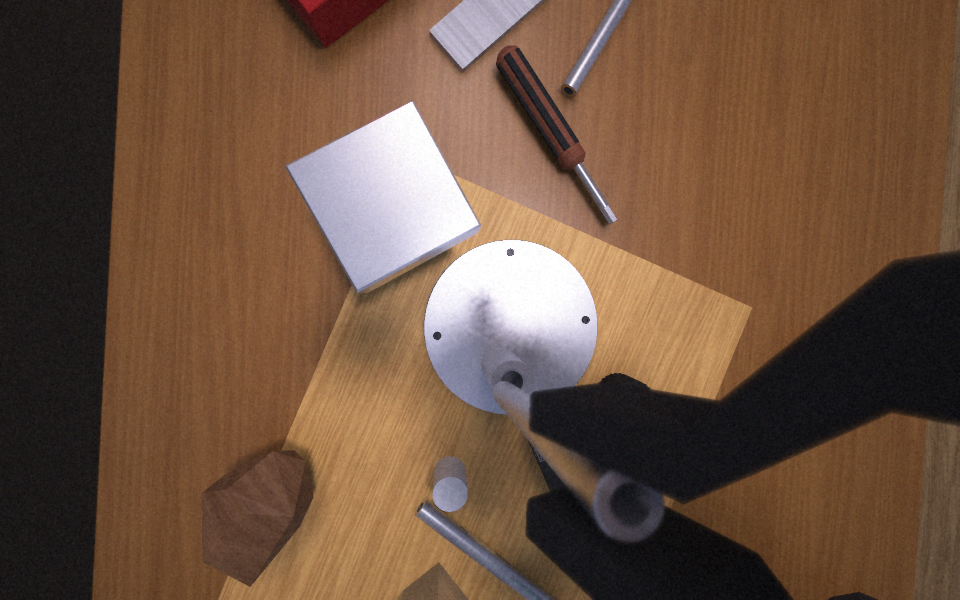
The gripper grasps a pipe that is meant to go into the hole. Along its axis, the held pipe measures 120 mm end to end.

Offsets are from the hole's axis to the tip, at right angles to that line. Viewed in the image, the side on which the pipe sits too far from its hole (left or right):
Left

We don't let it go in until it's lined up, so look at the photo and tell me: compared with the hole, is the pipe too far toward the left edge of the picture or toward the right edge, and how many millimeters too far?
Toward the left edge, 5.5 mm

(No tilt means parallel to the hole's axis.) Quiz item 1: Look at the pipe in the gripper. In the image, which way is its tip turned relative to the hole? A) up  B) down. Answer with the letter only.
B

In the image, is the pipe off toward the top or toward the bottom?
Bottom
